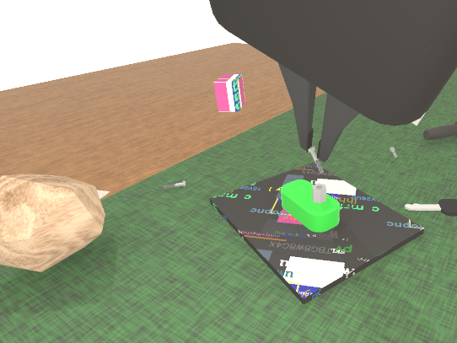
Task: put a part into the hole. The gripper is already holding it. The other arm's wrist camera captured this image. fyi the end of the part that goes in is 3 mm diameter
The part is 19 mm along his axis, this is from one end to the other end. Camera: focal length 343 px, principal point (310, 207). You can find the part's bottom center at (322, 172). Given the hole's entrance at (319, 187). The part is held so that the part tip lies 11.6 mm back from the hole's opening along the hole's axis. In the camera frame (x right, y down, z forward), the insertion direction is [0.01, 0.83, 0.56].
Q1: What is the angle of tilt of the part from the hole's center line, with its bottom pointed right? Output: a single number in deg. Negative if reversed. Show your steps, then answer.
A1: Bottom at (322, 172)
10 mm back along its center line: (316, 159)
If it were straight, that would be at (322, 159)
The difference has a component of 6.0 px left
At about 1.47 px/mm, that's 6.0 / 1.47 = 4.1 mm
Its rear end leans asin(4.1 / 10) = 24° that way, so its bottom points right
=> 24
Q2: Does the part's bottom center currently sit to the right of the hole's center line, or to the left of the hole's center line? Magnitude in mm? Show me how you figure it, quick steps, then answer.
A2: Bottom at (322, 172), hole at (319, 187)
Gap along the axis ≈ 11.6 mm
Pushed straight in, it lands at (321, 186)
Its miss has a component of 2.6 px right
Scale that way ≈ 1.4 px/mm
Offset = 2.6 / 1.4 = 1.9 mm
=> Right, 1.9 mm
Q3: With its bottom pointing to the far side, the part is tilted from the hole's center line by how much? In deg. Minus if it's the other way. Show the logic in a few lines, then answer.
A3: Bottom at (322, 172)
10 mm back along its center line: (316, 159)
If it were straight, that would be at (322, 159)
The difference has a component of 1.3 px to the far side
At about 0.65 px/mm, that's 1.3 / 0.65 = 2.0 mm
Its rear end leans asin(2.0 / 10) = 12° that way, so its bottom points to the near side
=> -12
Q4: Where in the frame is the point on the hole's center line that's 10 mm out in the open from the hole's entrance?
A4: (319, 174)
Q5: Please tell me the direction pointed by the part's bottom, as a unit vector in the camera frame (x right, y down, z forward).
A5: [0.41, 0.85, 0.32]
